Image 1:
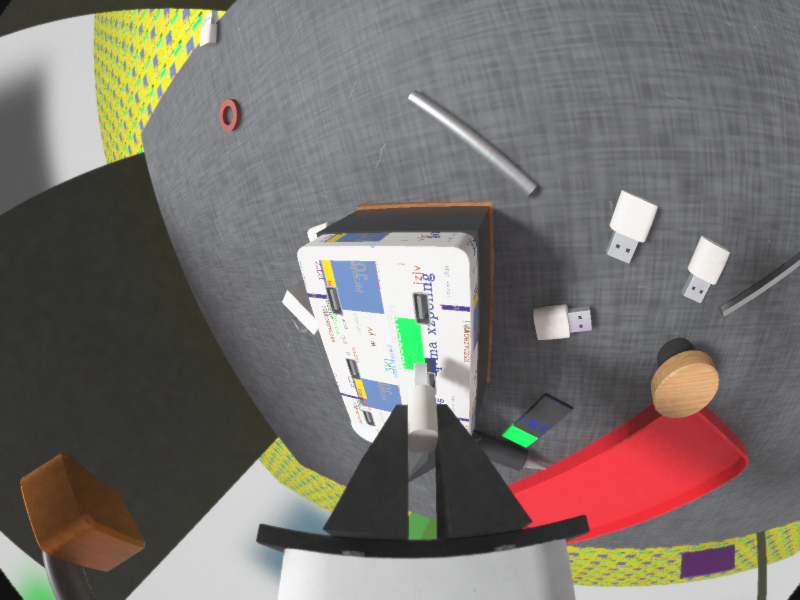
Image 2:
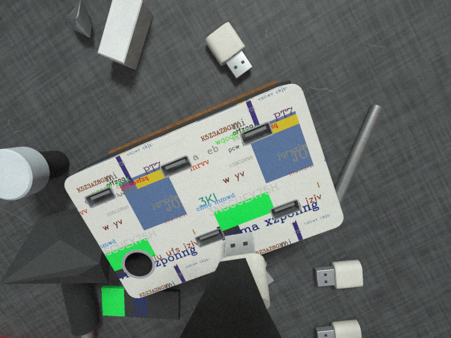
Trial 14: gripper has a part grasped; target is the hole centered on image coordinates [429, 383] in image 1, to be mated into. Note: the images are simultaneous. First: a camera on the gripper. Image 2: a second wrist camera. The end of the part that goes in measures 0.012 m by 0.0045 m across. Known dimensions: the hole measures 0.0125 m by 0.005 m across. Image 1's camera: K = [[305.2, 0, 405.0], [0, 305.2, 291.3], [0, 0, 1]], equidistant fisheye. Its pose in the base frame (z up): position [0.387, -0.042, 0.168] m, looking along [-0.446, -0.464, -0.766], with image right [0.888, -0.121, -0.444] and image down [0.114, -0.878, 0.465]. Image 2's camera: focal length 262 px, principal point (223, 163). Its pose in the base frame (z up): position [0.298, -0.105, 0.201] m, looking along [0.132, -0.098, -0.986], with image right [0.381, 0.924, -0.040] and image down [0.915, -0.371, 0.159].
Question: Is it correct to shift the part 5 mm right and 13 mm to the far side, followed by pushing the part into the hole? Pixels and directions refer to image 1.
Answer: Not yet. Tilt the part's rear end 21° left, pivoting on its tip. Roll it 8° counterclockwise, as seen from its rear end. Then make that move, and slide it straight in.
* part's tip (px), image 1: (419, 372)
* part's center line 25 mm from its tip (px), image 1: (422, 430)
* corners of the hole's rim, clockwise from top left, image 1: (422, 372), (434, 373), (436, 394), (425, 392)
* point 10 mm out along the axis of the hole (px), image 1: (422, 400)
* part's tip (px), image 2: (239, 236)
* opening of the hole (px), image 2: (209, 237)
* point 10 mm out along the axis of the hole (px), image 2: (208, 249)
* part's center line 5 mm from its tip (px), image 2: (240, 246)
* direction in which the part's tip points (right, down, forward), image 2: [0.00, -0.58, 0.81]
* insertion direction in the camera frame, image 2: [0.00, -0.25, 0.97]
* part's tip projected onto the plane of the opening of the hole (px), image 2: (238, 227)
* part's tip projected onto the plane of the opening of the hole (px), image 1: (426, 358)

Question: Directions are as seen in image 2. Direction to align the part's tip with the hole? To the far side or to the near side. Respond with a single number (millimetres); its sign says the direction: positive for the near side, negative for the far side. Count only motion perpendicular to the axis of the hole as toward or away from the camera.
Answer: -6

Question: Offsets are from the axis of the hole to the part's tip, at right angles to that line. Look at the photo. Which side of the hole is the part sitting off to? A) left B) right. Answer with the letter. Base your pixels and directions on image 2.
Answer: B

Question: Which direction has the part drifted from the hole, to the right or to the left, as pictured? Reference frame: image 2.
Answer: It has drifted to the right.
